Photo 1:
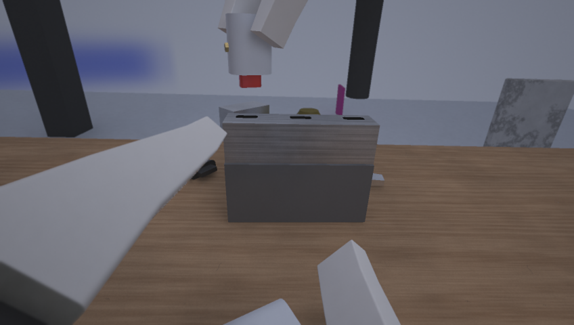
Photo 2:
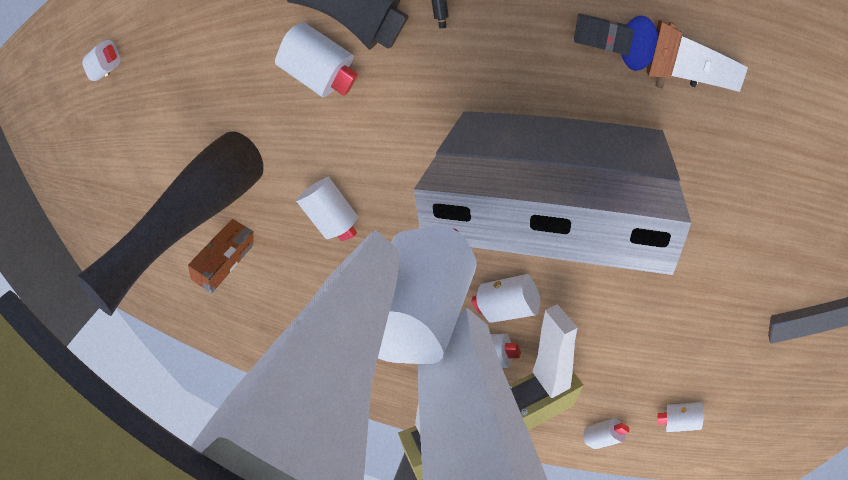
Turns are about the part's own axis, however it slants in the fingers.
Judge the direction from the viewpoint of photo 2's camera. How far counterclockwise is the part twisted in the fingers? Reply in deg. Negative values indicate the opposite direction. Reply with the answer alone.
-23

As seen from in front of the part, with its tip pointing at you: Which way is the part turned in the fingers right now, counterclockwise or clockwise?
Counterclockwise

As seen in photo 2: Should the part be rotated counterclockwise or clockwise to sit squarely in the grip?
Counterclockwise
